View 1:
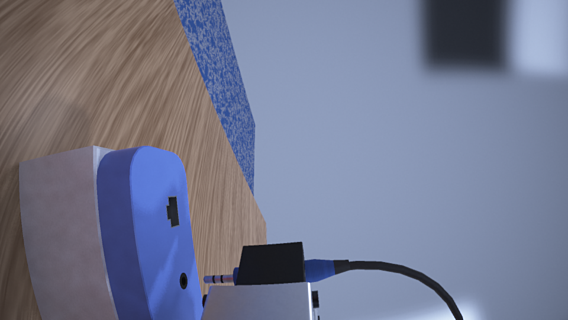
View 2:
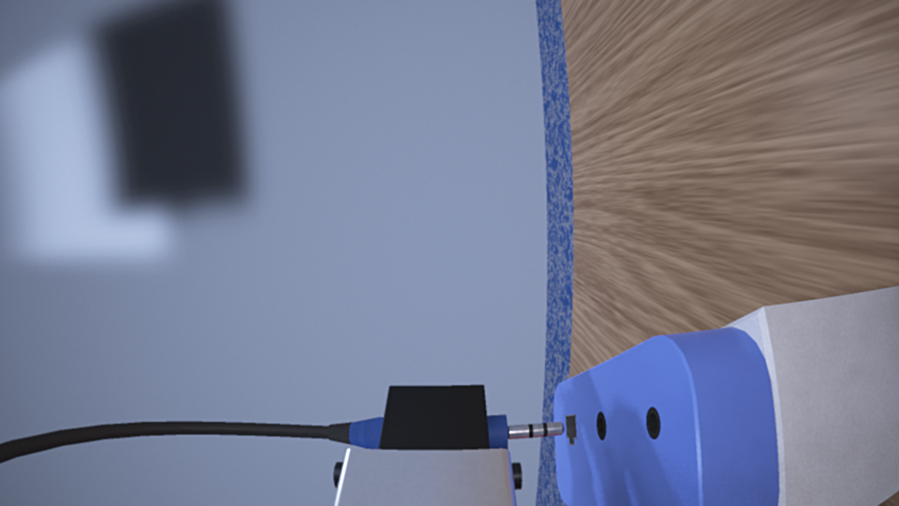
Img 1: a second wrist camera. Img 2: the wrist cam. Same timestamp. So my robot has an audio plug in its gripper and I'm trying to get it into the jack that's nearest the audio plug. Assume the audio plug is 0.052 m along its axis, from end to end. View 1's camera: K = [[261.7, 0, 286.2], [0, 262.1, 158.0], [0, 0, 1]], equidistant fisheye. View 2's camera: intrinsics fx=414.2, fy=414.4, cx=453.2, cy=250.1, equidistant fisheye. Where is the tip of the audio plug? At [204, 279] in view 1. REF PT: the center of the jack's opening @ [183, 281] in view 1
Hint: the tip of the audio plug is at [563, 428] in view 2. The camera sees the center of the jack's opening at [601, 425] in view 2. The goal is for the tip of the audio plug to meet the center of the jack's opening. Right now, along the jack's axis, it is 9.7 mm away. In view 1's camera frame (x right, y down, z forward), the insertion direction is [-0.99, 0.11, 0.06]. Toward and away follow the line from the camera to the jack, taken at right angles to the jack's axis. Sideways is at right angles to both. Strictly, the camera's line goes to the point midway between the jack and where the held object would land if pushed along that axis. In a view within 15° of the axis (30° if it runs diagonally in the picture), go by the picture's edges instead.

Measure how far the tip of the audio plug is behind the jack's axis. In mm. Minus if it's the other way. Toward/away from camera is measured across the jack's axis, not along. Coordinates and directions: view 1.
0
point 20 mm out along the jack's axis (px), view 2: [522, 433]
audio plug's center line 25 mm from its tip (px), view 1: [263, 276]
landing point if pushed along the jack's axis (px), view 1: [183, 278]
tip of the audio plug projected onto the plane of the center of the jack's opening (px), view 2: [600, 424]
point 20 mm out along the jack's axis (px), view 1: [227, 282]

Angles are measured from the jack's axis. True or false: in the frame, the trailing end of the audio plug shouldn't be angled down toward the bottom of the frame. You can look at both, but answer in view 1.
False

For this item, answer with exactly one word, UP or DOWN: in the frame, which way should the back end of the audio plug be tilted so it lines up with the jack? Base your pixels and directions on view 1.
DOWN

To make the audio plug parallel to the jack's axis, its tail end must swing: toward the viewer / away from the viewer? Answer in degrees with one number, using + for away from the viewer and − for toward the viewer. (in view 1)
1
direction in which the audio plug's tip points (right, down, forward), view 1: [-0.99, 0.15, 0.06]
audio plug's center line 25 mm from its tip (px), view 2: [461, 434]
